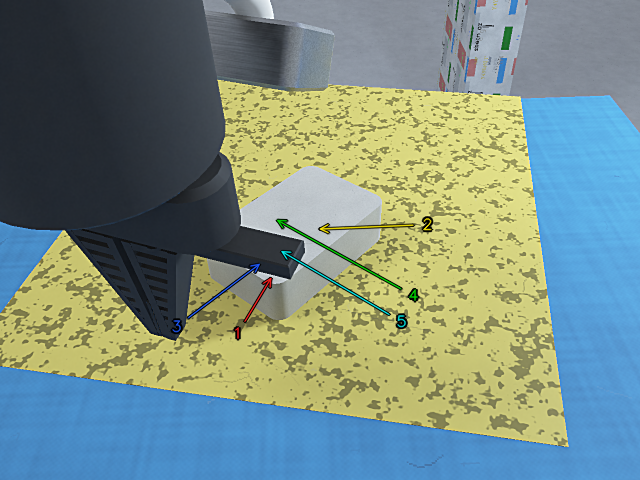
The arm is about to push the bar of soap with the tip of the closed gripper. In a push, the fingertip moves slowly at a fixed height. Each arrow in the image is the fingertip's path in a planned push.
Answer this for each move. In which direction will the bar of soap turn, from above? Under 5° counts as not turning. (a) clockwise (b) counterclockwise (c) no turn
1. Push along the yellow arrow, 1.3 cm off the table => b
